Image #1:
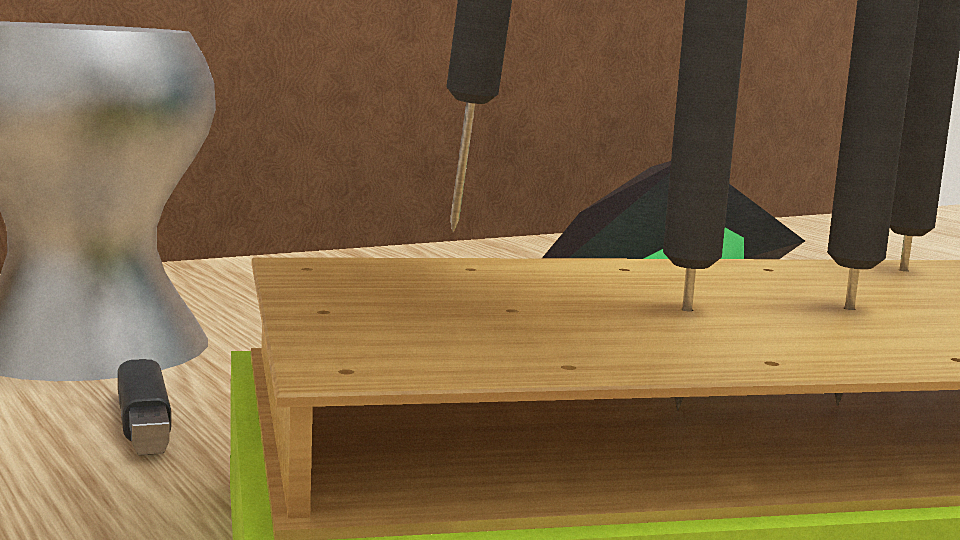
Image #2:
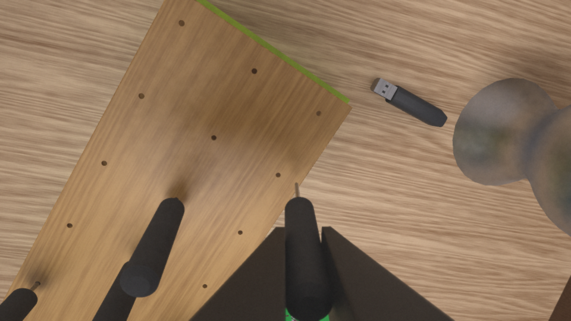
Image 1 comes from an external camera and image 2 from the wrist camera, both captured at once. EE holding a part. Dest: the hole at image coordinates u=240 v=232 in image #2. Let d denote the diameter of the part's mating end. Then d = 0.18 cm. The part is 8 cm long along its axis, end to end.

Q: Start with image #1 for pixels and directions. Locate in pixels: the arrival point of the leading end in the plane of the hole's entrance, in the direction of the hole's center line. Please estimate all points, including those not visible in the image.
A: [451, 262]
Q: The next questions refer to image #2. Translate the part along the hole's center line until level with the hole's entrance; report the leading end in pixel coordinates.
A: [294, 177]
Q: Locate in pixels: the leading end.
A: [296, 182]
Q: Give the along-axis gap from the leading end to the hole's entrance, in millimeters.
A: 6.3
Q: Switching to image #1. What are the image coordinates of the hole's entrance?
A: [624, 269]
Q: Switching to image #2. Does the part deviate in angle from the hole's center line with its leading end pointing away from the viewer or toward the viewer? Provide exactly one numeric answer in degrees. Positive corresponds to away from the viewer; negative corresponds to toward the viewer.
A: 1
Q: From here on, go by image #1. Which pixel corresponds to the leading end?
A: [452, 232]
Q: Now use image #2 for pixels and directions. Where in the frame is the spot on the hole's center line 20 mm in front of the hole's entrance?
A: [240, 255]
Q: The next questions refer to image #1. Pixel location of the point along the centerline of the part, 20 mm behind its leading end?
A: [466, 136]
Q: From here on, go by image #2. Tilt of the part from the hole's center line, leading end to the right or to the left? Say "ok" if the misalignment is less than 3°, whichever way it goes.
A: Right
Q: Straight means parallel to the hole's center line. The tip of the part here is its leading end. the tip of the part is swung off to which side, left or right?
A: right
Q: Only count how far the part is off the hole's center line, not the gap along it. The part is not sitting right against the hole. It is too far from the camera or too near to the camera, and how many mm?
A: Too near to the camera, by 21.3 mm.
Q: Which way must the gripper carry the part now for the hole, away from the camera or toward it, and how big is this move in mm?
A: Away from the camera, 21.3 mm.
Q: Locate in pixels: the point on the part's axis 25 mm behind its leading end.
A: [298, 205]
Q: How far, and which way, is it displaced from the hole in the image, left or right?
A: 28.9 mm right
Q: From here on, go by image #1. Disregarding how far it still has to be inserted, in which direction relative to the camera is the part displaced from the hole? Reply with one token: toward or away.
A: toward
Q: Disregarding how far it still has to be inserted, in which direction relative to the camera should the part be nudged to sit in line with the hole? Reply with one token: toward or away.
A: away
